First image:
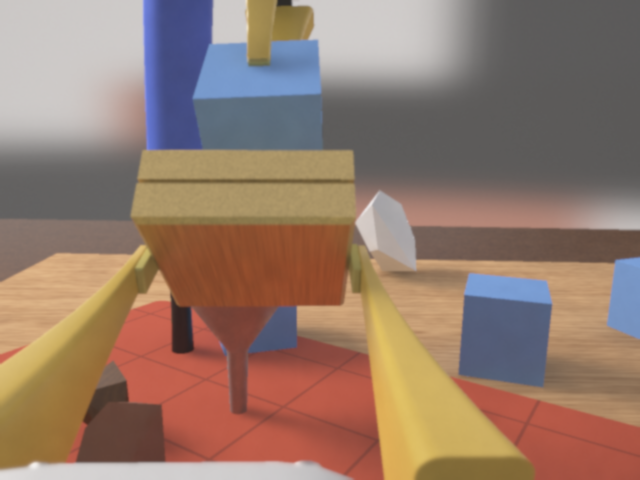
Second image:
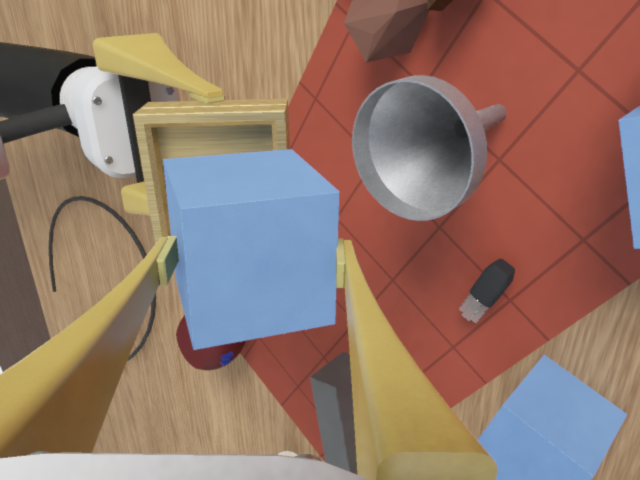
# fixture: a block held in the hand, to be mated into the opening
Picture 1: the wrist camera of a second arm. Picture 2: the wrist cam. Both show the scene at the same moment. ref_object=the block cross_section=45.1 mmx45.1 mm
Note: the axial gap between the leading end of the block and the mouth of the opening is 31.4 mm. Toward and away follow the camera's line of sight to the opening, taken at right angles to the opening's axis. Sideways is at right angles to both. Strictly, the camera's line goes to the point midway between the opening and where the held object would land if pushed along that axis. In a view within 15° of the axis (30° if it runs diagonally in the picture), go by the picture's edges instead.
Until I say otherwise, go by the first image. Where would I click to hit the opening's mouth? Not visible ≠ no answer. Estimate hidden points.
(256, 206)
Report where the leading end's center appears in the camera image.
(263, 151)
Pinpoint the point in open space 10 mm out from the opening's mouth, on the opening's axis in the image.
(258, 181)
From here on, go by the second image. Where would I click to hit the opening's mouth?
(216, 184)
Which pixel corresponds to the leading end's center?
(232, 213)
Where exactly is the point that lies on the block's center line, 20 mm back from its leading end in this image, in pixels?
(244, 235)
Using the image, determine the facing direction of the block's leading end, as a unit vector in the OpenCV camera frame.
[-0.33, -0.40, 0.86]
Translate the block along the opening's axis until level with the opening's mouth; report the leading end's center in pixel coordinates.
(242, 184)
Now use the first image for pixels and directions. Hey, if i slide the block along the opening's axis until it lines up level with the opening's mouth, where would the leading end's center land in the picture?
(259, 222)
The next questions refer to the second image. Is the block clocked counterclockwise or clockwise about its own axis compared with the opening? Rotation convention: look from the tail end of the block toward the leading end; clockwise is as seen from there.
Clockwise
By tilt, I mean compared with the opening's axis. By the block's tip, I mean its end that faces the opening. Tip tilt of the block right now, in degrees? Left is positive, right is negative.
+17°
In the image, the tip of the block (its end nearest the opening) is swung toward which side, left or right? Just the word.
left
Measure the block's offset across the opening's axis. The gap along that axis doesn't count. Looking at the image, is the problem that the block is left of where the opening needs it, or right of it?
It's right of it.
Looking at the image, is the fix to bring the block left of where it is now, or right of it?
The fix is to bring it left.
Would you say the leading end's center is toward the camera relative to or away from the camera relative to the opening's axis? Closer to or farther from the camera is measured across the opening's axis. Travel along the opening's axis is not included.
Toward
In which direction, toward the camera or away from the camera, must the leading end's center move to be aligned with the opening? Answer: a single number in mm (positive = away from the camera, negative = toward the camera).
5
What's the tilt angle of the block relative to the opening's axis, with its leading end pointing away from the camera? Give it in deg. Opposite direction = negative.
9
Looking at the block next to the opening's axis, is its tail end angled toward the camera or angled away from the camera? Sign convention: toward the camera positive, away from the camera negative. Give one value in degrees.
9
